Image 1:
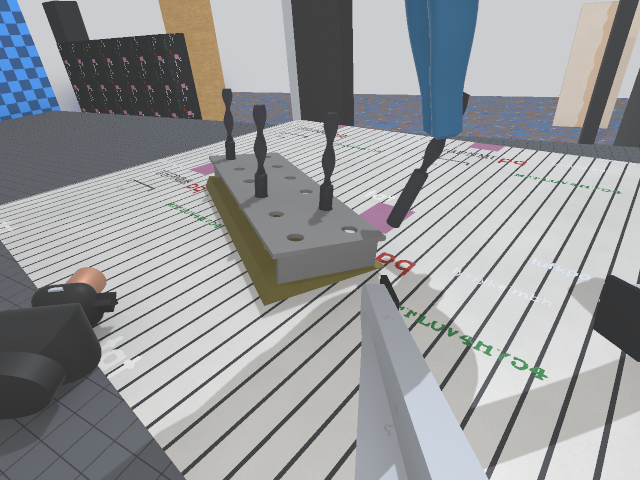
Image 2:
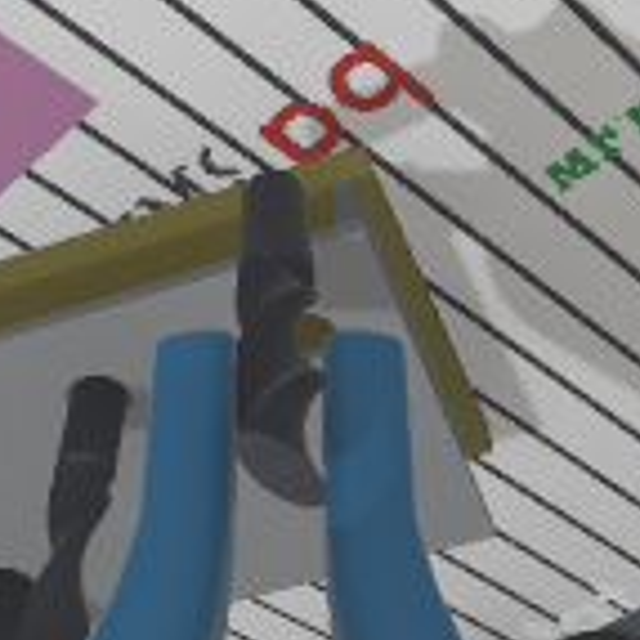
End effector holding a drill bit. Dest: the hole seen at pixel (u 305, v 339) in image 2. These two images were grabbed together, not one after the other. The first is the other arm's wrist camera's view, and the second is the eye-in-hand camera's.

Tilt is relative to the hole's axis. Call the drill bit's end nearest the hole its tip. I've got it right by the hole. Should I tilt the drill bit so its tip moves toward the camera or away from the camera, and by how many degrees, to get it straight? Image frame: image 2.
Tip toward the camera, 19°
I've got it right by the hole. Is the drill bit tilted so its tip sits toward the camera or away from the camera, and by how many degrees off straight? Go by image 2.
Tip away from the camera, 19°
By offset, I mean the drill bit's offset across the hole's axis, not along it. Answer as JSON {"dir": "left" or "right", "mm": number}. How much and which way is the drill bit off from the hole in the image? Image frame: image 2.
{"dir": "left", "mm": 4.6}
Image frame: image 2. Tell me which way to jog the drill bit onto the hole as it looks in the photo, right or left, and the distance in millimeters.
Right, 4.6 millimeters
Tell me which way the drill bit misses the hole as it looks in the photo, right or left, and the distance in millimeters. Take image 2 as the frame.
Left, 4.6 millimeters
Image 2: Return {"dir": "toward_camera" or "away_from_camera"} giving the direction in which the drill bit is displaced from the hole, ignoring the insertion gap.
{"dir": "toward_camera"}
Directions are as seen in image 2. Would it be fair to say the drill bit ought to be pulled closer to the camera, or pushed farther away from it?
pushed
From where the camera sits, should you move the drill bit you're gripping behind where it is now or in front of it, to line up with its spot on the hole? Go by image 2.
Behind
